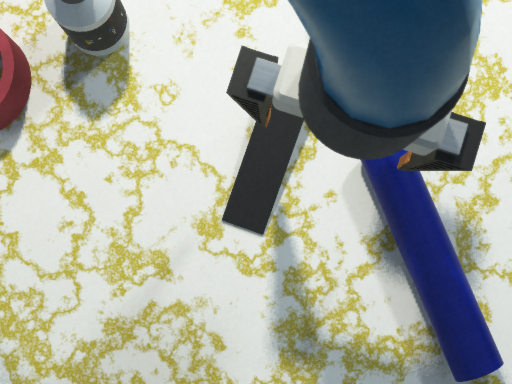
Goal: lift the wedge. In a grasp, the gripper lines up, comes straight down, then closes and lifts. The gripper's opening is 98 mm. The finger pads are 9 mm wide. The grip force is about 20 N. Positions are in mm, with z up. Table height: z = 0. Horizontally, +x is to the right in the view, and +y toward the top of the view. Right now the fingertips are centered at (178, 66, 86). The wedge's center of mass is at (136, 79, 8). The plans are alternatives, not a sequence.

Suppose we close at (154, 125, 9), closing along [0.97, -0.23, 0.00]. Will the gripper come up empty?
Yes.

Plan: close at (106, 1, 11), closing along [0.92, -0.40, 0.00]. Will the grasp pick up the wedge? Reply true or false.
false

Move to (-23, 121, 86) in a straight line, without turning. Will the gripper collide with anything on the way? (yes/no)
no

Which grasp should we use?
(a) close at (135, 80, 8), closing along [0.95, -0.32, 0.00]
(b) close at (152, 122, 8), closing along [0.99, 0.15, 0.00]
(a)

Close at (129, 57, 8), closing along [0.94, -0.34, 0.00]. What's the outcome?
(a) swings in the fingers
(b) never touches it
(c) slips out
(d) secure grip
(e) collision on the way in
d

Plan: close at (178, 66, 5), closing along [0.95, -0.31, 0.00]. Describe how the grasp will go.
A finger hits the plastic rod on the way in.

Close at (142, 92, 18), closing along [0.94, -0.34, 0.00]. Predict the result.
It's held firmly, and lifts cleanly.

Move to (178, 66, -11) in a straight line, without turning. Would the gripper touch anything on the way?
Yes.

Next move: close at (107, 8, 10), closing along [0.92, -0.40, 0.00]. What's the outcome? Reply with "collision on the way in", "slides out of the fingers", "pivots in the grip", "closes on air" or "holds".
closes on air

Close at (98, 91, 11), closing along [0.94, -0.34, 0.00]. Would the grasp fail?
Yes
